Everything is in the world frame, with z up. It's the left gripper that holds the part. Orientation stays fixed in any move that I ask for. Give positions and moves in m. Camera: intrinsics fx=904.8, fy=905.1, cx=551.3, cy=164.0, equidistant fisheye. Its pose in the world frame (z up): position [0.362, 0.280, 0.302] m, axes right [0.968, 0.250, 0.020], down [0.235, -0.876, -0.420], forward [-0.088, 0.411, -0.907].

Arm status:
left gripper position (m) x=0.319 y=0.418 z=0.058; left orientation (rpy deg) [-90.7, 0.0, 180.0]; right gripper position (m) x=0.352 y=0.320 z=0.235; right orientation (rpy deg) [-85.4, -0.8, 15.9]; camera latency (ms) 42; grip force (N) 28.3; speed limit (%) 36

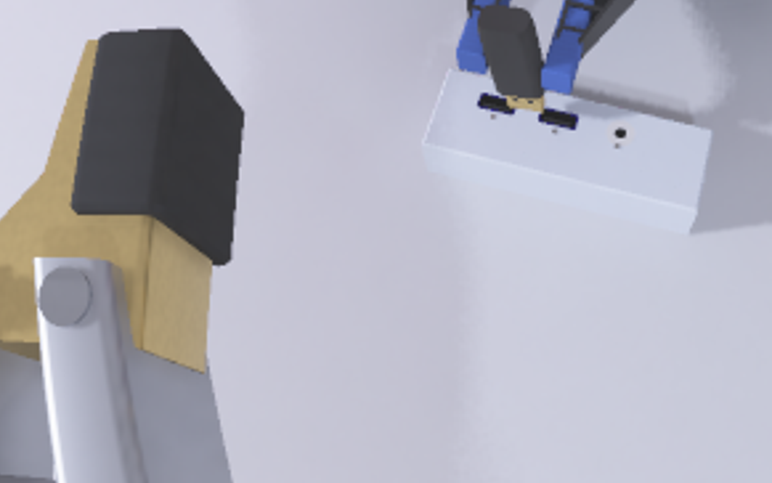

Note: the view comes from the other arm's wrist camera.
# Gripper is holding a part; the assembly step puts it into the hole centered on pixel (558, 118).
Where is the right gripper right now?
x=0.352 y=0.320 z=0.235
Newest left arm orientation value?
[-90.7, 0.0, 180.0]
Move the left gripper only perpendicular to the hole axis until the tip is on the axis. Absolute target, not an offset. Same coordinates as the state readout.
x=0.329 y=0.422 z=0.058
